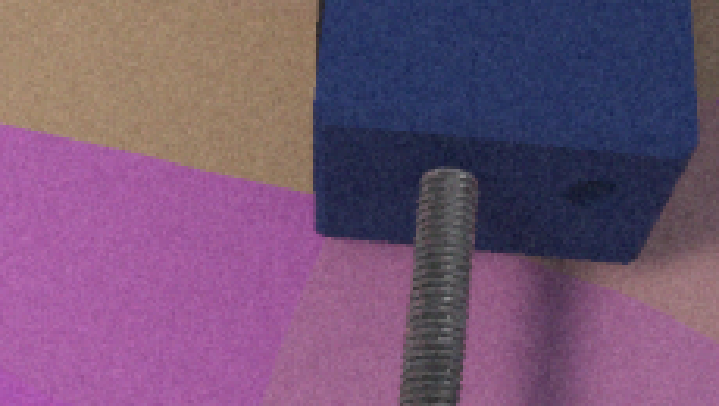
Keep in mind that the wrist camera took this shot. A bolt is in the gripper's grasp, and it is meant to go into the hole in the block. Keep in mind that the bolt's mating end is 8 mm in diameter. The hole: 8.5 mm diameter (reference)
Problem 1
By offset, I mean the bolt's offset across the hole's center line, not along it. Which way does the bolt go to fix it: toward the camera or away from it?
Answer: Away from the camera, 7 mm.
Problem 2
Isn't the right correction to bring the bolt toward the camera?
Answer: No
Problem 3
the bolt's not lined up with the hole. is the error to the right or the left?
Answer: to the left
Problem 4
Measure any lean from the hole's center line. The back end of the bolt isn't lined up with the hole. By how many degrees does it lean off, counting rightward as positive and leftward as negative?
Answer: -2°
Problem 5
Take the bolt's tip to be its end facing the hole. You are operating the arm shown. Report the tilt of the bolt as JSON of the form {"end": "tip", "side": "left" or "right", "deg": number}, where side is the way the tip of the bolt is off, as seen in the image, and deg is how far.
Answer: {"end": "tip", "side": "right", "deg": 2}
